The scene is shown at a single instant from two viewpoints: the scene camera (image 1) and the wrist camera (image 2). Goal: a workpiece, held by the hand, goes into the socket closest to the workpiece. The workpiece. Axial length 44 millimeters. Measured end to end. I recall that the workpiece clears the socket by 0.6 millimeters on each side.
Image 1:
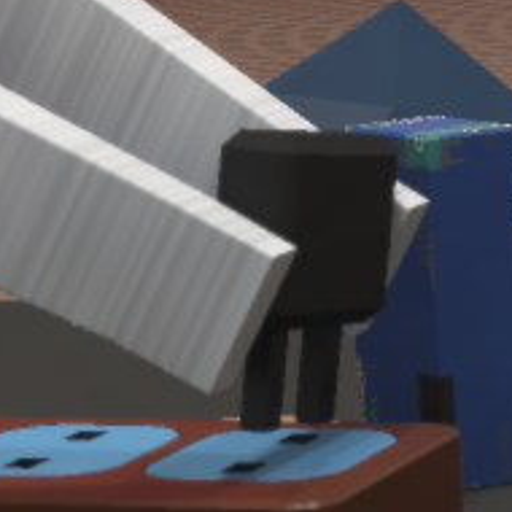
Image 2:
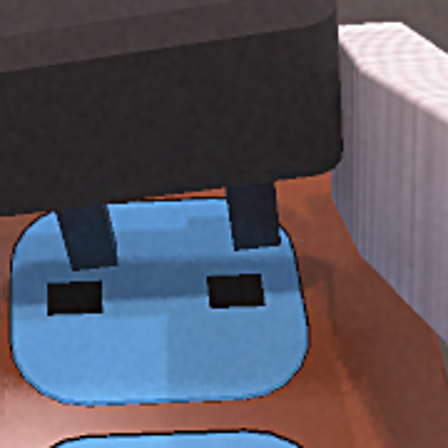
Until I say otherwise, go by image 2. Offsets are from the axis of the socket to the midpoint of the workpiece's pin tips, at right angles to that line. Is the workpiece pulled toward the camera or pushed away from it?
pushed
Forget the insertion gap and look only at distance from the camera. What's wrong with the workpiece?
Too far from the camera.
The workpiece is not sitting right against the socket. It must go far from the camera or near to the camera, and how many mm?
Near to the camera, by 4 mm.
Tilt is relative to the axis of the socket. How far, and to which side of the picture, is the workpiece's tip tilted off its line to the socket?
8.2° to the right
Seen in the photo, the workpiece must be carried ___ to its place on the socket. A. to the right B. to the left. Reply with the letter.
B
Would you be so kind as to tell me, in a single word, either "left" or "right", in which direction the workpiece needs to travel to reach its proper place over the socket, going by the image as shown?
left
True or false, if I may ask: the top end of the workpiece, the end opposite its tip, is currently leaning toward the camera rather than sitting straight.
False
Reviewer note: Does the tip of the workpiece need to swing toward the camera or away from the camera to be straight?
The tip needs to swing 5.4° away from the camera.
